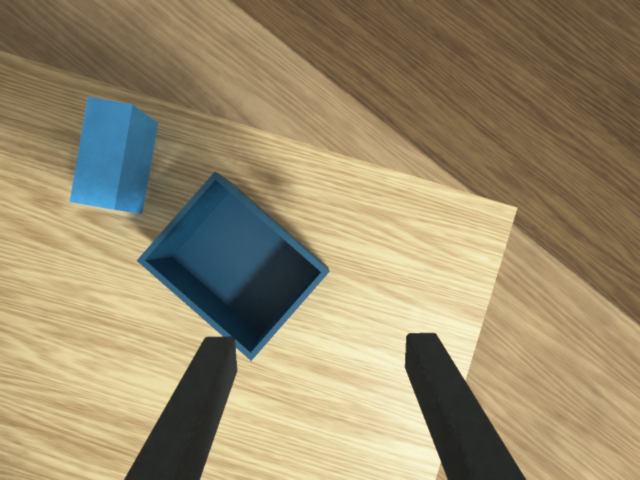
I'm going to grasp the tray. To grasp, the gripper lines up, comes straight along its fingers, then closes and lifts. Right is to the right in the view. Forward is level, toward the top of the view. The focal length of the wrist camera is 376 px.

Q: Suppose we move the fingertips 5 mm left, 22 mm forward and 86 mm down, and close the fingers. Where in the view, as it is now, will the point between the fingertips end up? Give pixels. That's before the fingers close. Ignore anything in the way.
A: (313, 278)

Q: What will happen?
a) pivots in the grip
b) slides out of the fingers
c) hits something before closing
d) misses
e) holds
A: d

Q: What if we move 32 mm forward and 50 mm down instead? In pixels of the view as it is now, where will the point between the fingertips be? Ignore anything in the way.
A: (320, 267)

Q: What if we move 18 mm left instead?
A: (277, 351)
